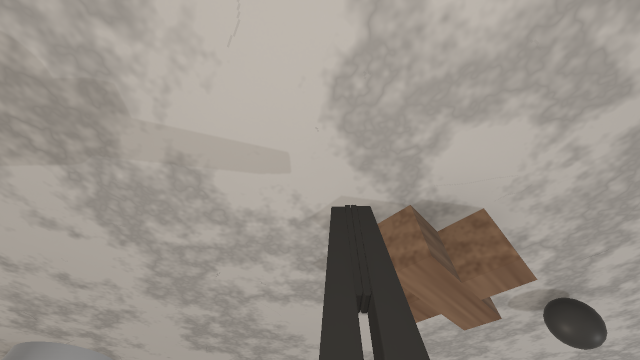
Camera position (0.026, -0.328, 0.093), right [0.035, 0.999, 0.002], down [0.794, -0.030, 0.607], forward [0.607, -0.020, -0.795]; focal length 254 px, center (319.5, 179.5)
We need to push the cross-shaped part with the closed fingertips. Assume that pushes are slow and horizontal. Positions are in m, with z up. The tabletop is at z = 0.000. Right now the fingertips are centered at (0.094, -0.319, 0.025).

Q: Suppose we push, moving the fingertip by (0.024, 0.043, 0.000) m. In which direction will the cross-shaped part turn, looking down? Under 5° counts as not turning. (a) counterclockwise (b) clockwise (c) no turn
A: b

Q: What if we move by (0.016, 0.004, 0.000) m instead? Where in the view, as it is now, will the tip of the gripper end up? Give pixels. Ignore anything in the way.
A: (359, 241)

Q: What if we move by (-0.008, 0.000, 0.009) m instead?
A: (353, 217)
